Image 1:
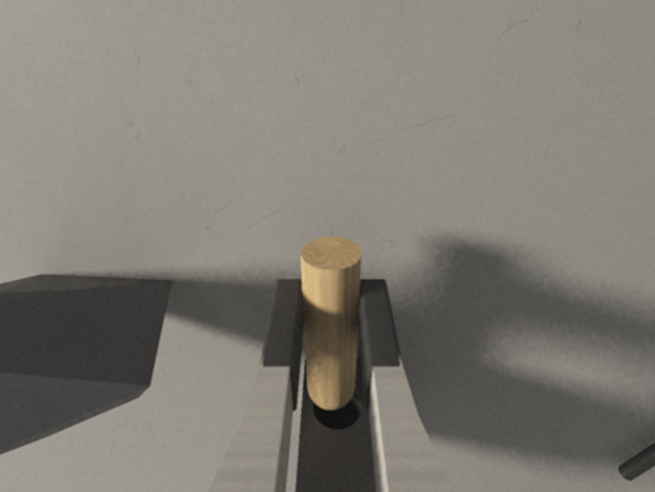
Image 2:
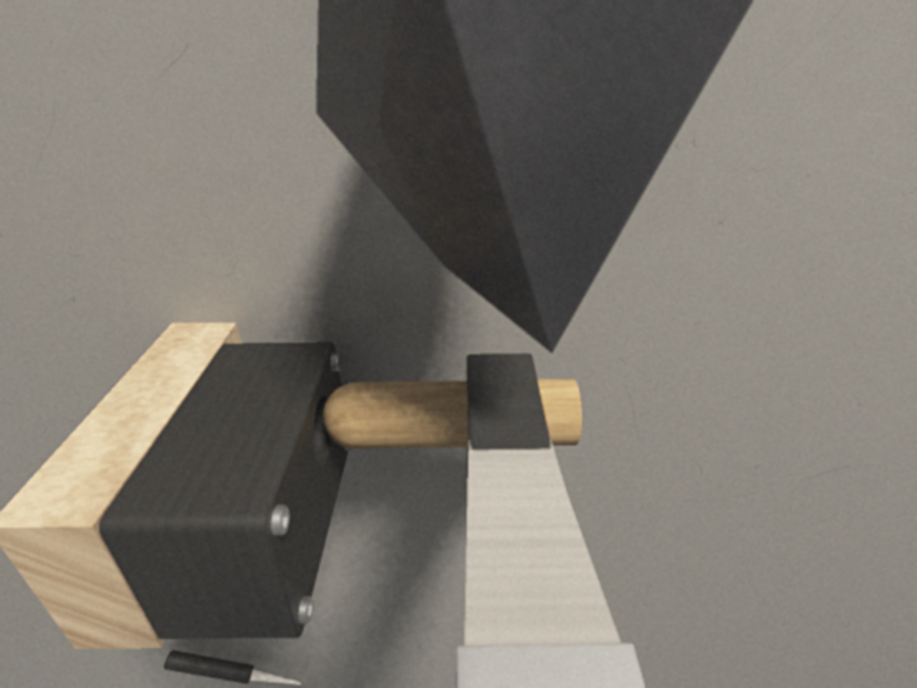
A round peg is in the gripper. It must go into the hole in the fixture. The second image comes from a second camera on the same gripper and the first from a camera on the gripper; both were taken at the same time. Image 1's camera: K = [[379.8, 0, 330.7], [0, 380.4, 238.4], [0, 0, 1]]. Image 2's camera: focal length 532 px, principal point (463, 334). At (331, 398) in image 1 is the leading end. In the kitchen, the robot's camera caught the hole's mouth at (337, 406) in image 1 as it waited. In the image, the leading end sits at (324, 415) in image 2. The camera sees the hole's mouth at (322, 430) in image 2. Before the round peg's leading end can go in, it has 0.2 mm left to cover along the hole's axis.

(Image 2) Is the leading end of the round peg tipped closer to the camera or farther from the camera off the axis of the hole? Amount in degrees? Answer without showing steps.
0°
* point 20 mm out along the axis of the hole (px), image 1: (337, 375)
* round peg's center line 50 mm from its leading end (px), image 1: (331, 310)
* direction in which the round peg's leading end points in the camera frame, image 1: [0.00, 0.86, 0.52]
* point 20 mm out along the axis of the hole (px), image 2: (390, 429)
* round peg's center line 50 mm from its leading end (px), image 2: (490, 413)
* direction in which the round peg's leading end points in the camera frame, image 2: [-1.00, 0.02, -0.01]
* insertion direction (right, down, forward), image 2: [-1.00, 0.01, 0.00]
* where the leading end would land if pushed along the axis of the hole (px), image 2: (324, 415)
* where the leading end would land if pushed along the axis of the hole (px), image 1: (331, 398)
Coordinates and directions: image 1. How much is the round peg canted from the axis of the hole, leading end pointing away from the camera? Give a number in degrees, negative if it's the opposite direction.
-1
